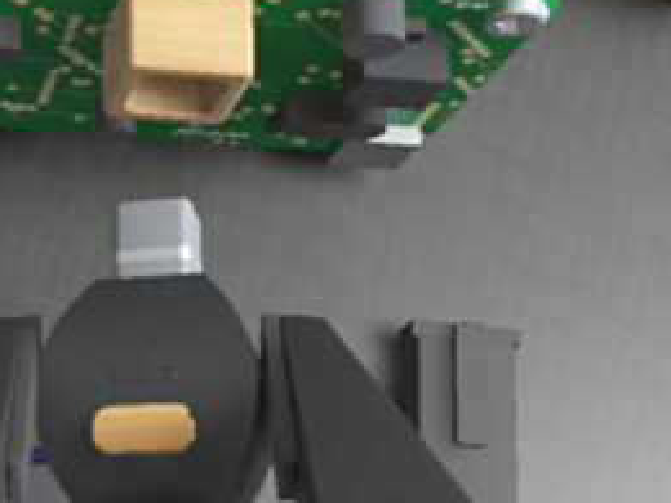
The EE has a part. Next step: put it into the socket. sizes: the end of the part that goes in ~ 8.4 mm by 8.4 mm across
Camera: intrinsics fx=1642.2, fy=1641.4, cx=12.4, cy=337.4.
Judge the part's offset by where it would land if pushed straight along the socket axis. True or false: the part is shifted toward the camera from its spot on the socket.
False

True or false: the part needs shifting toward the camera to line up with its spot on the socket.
True

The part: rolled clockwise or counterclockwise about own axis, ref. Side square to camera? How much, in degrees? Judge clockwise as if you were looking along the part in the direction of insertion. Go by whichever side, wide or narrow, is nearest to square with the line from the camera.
Counterclockwise, 10°

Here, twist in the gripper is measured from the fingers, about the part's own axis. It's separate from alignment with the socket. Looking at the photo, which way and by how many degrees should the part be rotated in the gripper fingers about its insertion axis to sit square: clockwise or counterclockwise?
clockwise, 11°

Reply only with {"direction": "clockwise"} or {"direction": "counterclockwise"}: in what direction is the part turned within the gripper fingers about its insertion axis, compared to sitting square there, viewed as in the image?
{"direction": "counterclockwise"}

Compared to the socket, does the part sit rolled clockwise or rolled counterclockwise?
Counterclockwise

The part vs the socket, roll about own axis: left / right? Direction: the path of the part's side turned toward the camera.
Left
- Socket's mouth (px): (176, 96)
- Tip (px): (156, 213)
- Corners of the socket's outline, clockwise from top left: (142, 73), (232, 81), (208, 117), (123, 111)
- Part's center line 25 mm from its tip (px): (158, 439)
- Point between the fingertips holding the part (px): (150, 332)
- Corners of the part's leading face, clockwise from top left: (112, 203), (187, 197), (199, 223), (127, 228)
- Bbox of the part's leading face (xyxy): [112, 197, 199, 228]
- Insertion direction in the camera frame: [0.02, -0.96, 0.28]
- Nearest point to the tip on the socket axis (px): (177, 199)
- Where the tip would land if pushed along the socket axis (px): (156, 112)
